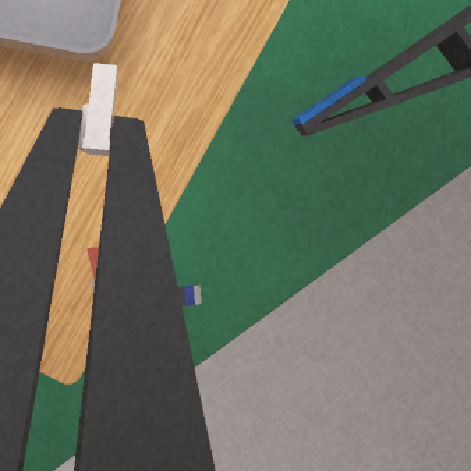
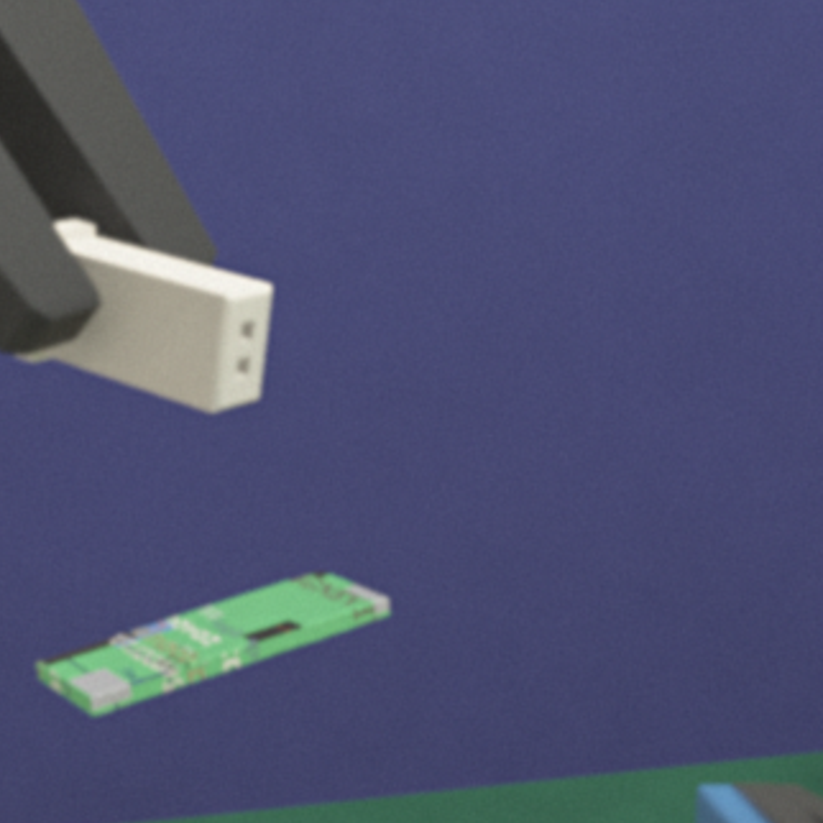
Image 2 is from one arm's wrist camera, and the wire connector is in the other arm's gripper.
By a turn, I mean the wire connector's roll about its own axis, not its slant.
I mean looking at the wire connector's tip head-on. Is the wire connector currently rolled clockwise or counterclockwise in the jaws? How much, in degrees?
Clockwise, 5.3 deg
